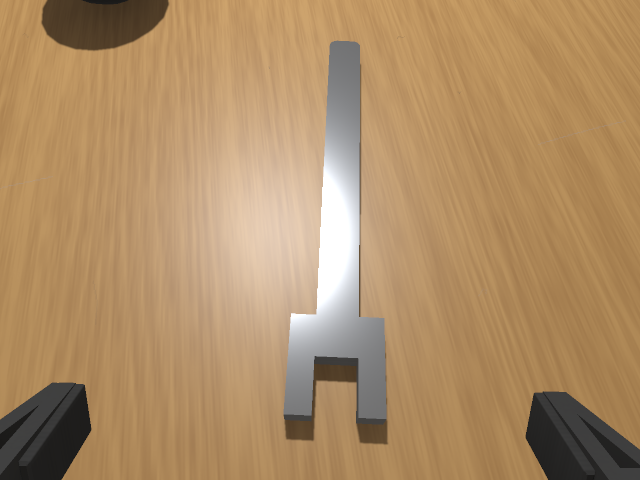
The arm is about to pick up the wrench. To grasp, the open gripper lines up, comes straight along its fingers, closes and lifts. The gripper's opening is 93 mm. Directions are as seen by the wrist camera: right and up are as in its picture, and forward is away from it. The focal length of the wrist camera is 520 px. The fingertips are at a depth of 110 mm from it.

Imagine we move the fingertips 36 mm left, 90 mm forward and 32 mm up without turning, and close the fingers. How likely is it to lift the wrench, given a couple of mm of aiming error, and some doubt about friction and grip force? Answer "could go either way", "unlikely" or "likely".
unlikely

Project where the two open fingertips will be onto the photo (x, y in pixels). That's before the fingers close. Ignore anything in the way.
(99, 247) and (341, 252)

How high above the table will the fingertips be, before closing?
7 mm

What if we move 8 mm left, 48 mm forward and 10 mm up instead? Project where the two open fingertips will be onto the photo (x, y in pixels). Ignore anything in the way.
(131, 324) and (438, 330)

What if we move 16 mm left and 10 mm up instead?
(11, 358) and (451, 366)

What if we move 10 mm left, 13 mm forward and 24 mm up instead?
(71, 285) and (466, 293)
